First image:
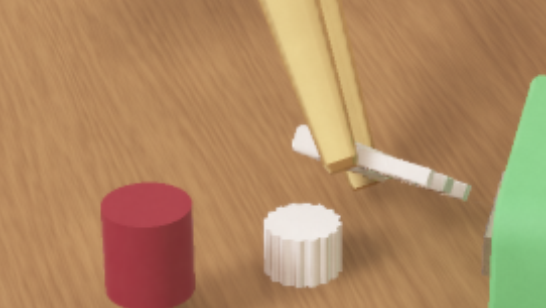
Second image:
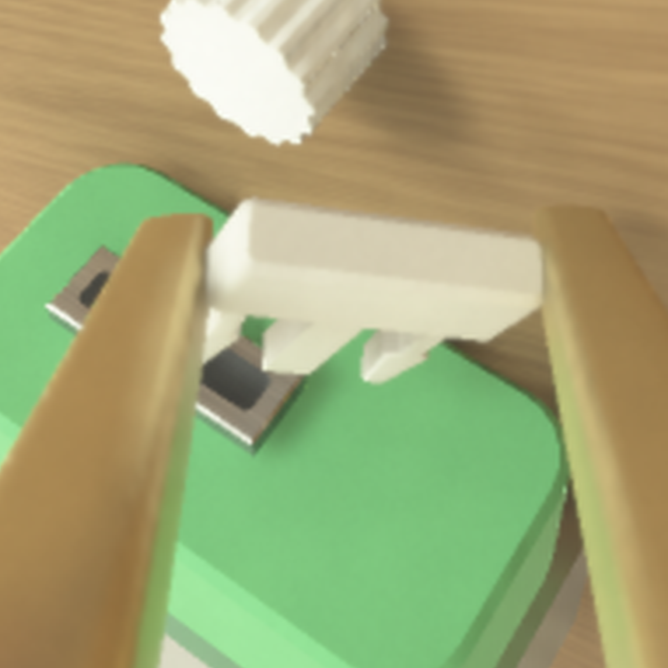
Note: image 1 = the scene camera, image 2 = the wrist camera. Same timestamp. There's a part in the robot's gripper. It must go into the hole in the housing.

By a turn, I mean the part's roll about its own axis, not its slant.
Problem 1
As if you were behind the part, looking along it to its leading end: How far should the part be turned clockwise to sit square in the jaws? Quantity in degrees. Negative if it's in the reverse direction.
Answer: -2
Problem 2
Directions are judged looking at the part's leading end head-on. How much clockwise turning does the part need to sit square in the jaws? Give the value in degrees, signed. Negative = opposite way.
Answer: 2
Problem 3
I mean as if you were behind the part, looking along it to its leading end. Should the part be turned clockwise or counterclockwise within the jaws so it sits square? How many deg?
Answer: counterclockwise, 2°
